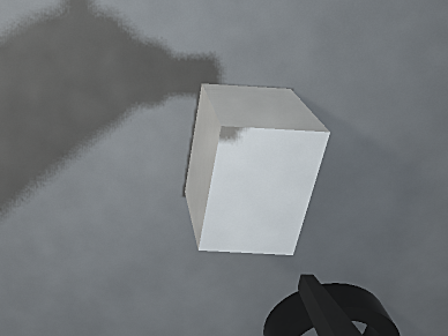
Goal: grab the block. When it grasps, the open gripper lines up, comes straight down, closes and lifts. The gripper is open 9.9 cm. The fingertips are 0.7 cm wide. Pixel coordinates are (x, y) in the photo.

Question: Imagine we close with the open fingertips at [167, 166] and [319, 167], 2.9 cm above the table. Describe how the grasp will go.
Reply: It's held firmly, and lifts cleanly.
